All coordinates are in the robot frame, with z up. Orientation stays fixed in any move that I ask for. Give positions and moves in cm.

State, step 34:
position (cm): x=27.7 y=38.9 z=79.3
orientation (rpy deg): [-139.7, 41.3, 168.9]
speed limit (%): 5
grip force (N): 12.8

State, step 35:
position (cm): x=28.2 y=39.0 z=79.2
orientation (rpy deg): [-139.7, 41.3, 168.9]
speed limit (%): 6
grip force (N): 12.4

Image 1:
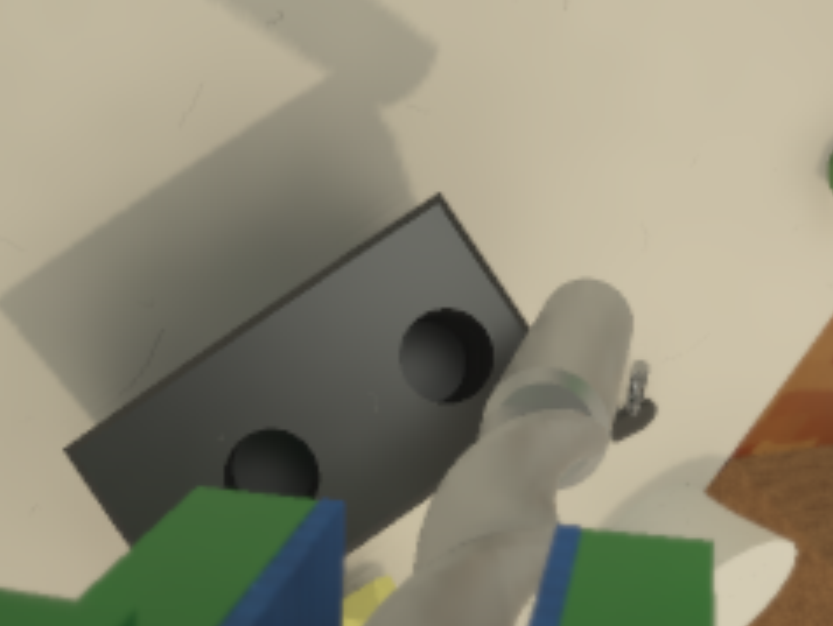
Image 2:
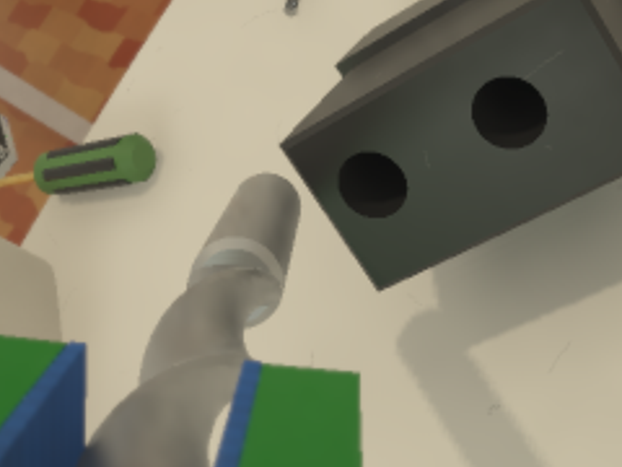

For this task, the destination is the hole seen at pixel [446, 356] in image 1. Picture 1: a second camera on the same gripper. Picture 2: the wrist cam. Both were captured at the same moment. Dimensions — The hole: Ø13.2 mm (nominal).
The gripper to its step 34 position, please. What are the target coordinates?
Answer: x=27.7 y=38.9 z=79.3
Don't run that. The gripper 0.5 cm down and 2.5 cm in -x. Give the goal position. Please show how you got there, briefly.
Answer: Now at x=28.2 y=39.0 z=79.2
Move by x=-2.5 y=0.0 z=-0.5
x: 28.2 - 2.5 = 25.7
y: 39.0 + 0.0 = 39.0
z: 79.2 - 0.5 = 78.7
Answer: x=25.7 y=39.0 z=78.7
